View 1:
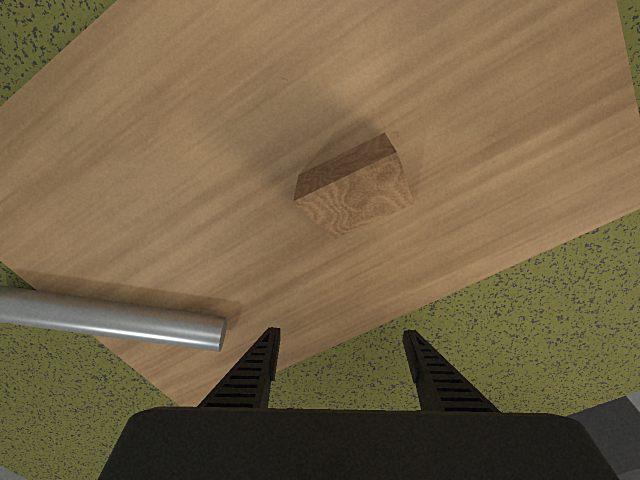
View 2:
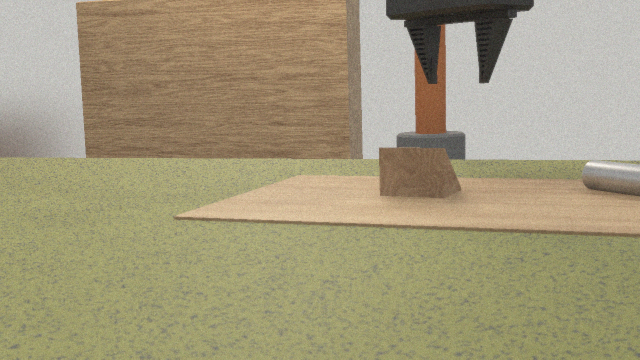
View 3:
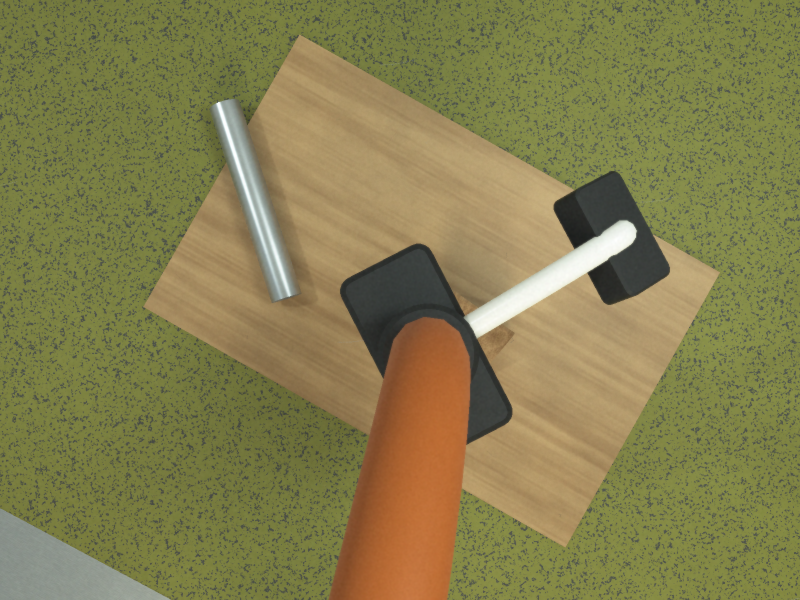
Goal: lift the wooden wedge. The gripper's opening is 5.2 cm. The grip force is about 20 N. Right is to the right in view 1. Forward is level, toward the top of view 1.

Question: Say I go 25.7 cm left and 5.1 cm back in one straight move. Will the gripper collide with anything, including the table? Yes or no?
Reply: No
